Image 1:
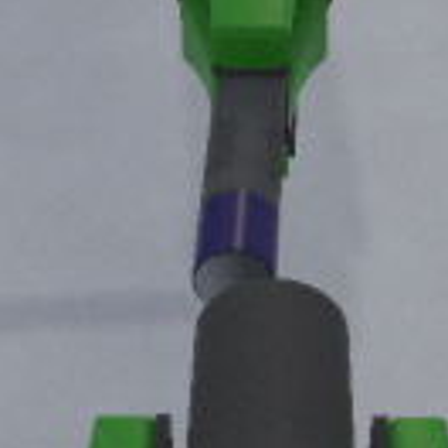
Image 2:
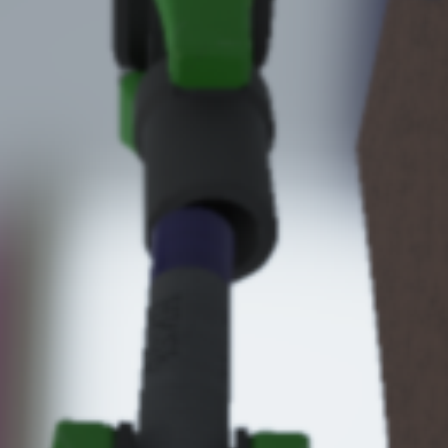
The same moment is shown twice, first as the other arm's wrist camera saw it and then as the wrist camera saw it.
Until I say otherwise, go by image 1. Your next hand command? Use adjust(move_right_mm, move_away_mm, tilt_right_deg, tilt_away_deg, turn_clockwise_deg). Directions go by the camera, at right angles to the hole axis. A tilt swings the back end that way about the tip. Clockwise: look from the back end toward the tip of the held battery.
adjust(4.7, 2.8, -2, 4, 0)
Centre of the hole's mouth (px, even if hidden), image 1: (271, 335)
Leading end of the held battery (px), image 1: (233, 283)
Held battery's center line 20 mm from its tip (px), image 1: (242, 179)
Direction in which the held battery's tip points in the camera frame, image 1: [-0.04, 0.73, -0.69]
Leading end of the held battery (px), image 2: (192, 238)
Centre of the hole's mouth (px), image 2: (211, 237)
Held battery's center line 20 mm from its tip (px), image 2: (187, 347)
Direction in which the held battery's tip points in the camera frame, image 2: [0.02, -0.70, 0.72]
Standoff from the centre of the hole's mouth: 6.1 mm
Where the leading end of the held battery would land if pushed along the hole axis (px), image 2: (191, 209)
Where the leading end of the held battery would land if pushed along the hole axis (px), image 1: (232, 316)
